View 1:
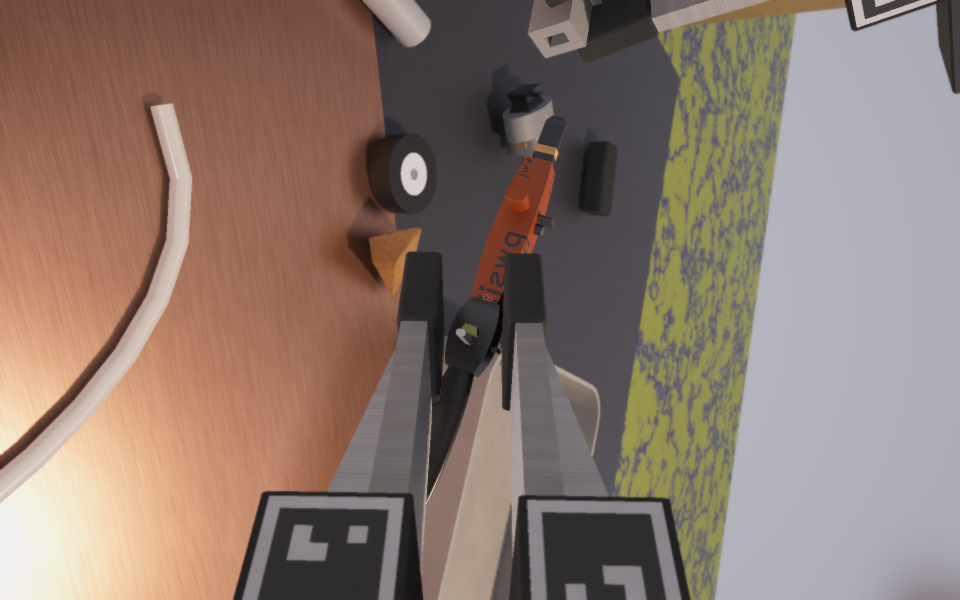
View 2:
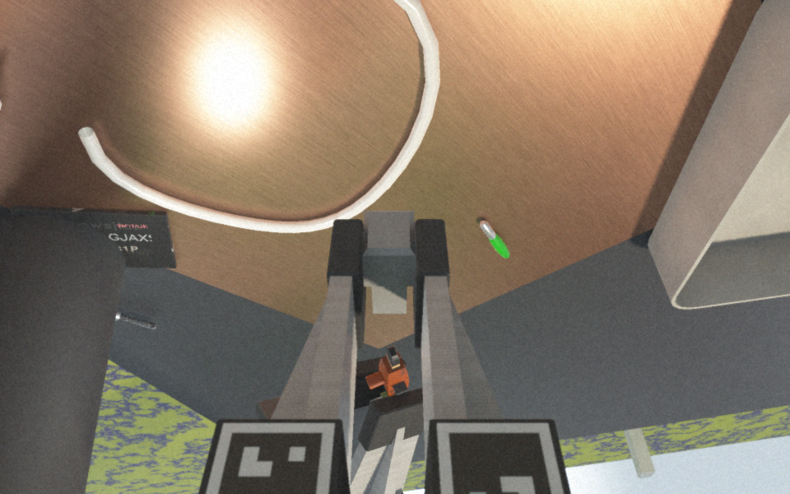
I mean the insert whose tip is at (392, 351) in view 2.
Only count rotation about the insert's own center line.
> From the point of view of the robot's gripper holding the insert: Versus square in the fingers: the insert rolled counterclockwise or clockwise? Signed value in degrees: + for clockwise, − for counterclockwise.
-13

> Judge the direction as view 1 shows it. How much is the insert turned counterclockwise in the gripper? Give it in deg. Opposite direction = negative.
13
